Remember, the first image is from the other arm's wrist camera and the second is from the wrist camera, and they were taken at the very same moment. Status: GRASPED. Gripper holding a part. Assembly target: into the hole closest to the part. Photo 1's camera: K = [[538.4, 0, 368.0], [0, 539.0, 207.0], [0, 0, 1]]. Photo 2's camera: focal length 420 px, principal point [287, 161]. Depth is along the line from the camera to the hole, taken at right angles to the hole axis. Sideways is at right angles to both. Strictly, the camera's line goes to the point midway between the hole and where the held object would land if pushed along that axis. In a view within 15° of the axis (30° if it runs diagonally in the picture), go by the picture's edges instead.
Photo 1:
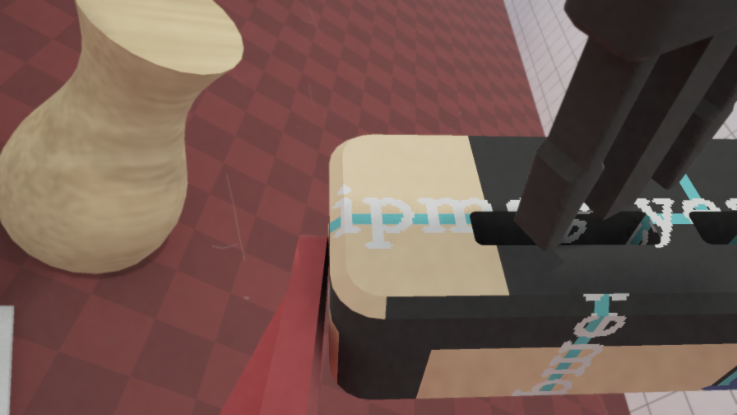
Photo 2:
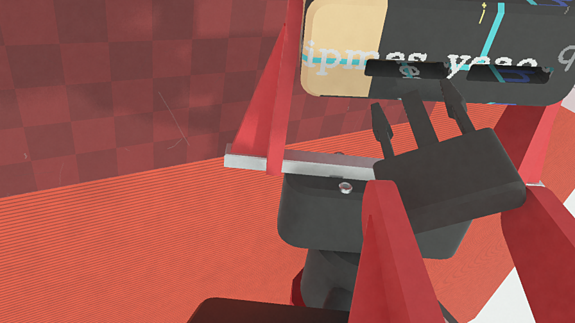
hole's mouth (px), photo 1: [564, 227]
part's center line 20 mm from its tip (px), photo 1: [690, 40]
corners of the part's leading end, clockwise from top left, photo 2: [370, 104], [448, 77], [451, 91], [375, 117]
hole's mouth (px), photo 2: [407, 69]

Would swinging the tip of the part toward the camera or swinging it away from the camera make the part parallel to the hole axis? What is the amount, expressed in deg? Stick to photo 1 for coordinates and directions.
0.0 degrees

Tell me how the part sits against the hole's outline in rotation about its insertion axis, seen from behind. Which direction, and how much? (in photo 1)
Counterclockwise, 27.3 degrees

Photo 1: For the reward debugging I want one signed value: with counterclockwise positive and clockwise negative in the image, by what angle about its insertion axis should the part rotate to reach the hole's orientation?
-27.3°
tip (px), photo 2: [410, 98]

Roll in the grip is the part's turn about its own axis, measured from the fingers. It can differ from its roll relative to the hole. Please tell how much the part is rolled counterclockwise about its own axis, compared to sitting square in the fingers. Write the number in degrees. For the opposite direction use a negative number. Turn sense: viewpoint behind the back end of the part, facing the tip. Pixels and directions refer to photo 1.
27.3
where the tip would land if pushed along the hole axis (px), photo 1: [571, 250]
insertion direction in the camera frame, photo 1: [-0.06, 0.66, 0.75]
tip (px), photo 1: [599, 200]
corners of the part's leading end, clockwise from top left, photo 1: [512, 219], [646, 157], [679, 183], [544, 252]
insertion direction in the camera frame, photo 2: [0.00, -0.68, 0.73]
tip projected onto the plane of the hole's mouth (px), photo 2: [403, 80]
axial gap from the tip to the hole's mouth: 9 mm

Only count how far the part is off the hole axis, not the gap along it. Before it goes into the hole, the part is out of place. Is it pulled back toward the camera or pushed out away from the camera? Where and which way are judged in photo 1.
Pulled back

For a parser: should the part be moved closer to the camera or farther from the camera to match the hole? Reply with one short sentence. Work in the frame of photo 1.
It should be moved farther from the camera.
